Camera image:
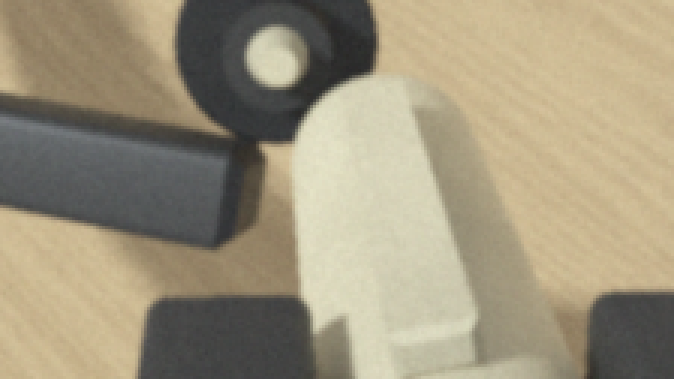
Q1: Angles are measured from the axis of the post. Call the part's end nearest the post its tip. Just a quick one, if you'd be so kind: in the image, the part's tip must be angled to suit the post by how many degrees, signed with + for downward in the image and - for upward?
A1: +8°

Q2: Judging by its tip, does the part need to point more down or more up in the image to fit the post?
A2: down

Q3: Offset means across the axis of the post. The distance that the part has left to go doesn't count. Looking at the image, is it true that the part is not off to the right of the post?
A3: No

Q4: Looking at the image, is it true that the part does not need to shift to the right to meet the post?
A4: Yes

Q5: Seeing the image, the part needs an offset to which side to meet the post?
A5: The left

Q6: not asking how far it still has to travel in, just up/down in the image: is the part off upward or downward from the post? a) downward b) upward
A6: a

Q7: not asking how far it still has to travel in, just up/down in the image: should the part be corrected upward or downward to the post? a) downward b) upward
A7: b

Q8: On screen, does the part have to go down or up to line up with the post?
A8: Up
